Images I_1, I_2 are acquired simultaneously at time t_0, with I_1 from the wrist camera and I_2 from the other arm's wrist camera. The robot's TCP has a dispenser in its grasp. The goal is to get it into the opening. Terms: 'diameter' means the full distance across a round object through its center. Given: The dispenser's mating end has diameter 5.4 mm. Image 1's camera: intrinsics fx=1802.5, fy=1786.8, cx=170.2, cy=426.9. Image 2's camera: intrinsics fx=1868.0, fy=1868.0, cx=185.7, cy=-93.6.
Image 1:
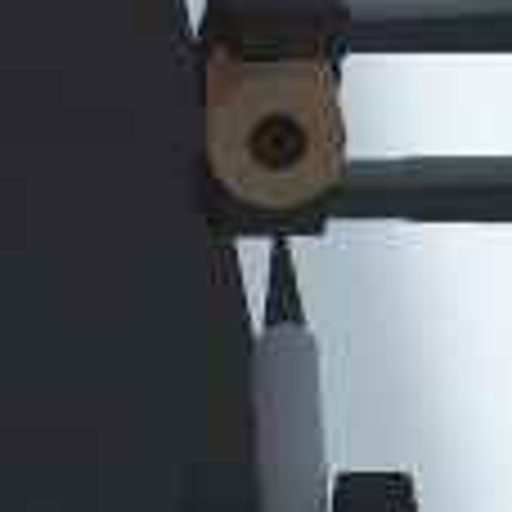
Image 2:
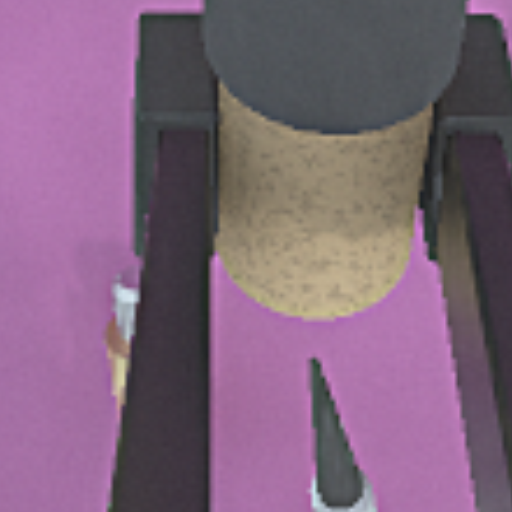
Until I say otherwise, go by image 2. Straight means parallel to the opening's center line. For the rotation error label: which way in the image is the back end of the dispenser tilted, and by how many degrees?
Right, 9°
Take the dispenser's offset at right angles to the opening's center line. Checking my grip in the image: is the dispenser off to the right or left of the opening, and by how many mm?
Right, 1.3 mm
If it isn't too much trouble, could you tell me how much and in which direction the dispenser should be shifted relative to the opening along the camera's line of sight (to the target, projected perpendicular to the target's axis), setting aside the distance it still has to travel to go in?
1.0 mm toward the camera
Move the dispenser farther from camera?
No
